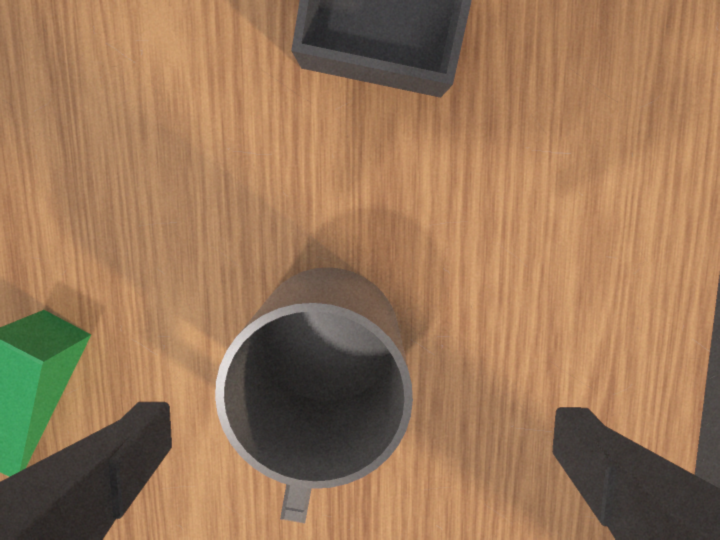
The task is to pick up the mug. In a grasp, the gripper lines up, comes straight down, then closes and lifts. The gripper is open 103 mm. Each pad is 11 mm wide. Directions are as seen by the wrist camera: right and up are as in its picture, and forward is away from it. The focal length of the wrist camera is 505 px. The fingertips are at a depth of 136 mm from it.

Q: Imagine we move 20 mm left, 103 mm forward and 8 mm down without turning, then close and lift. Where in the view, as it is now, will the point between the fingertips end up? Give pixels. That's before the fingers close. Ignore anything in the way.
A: (319, 378)

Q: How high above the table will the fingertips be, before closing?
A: 57 mm

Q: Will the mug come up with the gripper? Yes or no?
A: Yes

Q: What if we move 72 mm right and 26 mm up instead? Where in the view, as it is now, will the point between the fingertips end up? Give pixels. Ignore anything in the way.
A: (628, 332)

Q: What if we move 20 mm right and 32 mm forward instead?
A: (422, 397)

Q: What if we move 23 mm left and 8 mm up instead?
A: (277, 399)

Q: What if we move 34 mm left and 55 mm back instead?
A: (151, 535)
